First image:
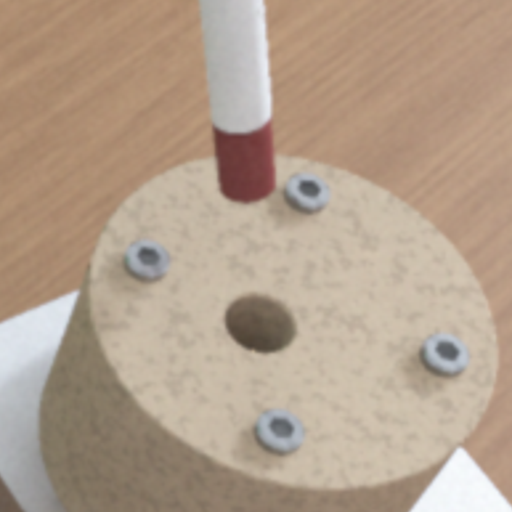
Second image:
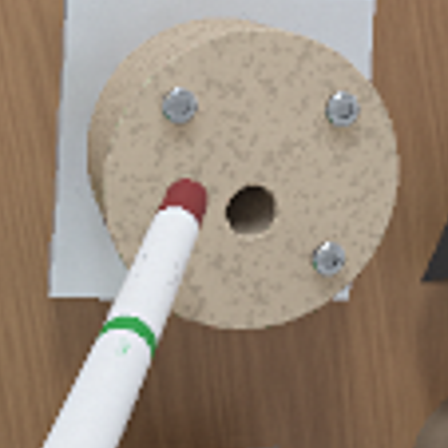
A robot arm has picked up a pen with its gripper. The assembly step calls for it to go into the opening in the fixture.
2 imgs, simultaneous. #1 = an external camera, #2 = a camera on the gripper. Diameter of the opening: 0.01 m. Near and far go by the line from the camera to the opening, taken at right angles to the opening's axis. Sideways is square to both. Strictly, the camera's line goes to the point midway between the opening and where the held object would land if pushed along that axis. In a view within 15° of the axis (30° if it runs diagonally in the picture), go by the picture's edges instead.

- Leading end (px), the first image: (247, 189)
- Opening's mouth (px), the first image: (259, 323)
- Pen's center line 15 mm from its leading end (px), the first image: (240, 110)
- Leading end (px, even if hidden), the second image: (187, 197)
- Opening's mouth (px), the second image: (251, 211)
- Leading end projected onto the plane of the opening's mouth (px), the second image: (177, 184)
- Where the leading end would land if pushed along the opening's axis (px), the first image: (226, 235)

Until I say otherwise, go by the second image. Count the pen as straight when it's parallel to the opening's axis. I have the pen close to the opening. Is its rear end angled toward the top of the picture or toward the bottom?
Bottom

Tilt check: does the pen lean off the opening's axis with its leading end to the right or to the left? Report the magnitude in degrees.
Right, 18°

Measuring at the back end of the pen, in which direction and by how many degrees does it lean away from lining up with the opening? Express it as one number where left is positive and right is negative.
+18°

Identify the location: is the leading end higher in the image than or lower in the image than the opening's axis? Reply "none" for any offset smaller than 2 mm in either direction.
Higher

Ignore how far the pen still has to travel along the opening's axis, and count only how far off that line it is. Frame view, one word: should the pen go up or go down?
down
